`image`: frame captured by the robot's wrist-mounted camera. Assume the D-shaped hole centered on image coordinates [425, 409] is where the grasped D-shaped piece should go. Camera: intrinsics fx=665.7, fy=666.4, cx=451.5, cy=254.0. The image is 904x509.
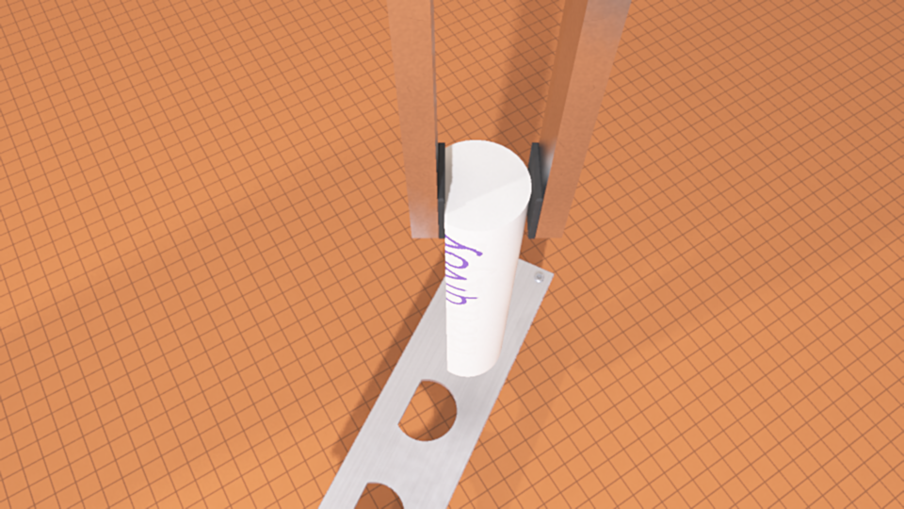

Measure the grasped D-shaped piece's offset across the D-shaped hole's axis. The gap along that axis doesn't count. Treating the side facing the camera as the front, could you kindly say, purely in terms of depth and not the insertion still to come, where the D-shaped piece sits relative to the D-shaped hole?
Behind it
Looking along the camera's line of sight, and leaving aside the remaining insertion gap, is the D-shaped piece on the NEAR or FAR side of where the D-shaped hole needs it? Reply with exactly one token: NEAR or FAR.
FAR
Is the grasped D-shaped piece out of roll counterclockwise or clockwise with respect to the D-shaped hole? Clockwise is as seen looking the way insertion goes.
counterclockwise
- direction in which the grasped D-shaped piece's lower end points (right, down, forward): [0.00, 0.47, 0.88]
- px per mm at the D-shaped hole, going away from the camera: 2.4
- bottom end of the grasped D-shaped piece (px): [467, 343]
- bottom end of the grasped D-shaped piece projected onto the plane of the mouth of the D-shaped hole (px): [463, 378]
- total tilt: 1.0°
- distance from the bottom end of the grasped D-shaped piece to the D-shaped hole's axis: 20 mm
